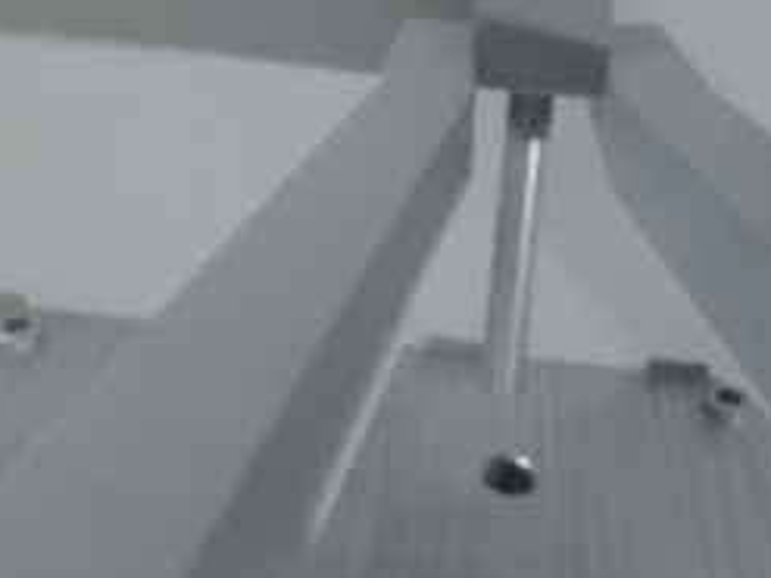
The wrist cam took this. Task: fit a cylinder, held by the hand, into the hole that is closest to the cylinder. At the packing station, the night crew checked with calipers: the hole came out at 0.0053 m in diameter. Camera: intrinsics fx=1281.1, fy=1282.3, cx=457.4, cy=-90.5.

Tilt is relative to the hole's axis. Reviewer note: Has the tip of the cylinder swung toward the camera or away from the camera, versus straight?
The tip has swung 9° toward the camera.

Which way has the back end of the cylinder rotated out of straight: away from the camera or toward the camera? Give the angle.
Away from the camera, 9°
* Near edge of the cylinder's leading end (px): (499, 400)
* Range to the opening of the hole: 14.1 cm

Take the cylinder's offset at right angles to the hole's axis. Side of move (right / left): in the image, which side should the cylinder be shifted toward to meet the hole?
Right

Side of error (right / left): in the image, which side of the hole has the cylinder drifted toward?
Left
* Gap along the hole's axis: 8.4 mm
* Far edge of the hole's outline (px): (511, 457)

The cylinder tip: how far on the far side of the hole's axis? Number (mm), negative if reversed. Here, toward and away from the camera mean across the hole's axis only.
1.2
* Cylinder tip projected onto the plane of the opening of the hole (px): (492, 464)
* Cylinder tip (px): (500, 391)
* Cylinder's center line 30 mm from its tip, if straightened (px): (530, 113)
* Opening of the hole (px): (509, 474)
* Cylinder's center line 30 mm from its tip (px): (531, 97)
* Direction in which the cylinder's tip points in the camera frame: [-0.10, 0.99, 0.09]
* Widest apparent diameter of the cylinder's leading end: 37 px
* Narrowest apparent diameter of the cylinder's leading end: 17 px
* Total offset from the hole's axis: 2.2 mm
